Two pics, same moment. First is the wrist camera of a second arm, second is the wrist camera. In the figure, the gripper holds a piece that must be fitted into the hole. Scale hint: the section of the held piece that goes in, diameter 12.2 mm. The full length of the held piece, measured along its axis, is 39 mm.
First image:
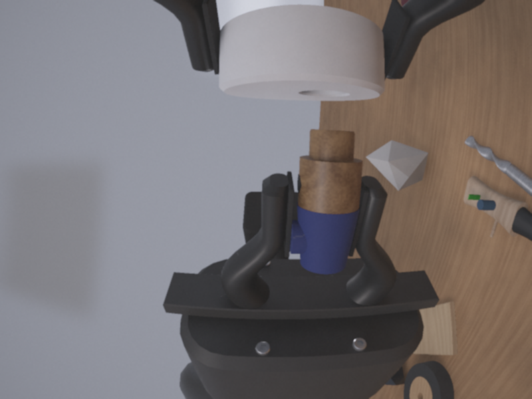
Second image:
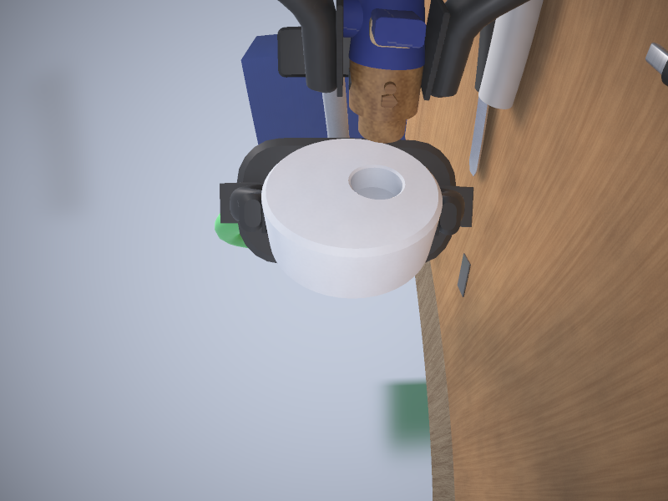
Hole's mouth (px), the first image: (324, 93)
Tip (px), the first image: (332, 130)
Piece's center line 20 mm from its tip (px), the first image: (328, 202)
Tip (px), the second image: (381, 131)
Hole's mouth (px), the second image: (376, 181)
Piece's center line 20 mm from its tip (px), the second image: (386, 60)
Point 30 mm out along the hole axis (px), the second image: (386, 73)
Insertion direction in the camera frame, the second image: [0.00, 0.65, 0.76]
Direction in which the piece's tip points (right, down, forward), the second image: [0.01, 0.65, 0.76]
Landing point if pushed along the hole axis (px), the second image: (378, 164)
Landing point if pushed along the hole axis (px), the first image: (333, 90)
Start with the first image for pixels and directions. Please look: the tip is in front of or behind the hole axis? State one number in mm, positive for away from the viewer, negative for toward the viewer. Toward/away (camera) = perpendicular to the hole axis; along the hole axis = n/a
-7.3
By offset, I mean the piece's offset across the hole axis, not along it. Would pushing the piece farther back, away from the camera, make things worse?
No
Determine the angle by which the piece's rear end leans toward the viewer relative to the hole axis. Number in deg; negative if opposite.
0
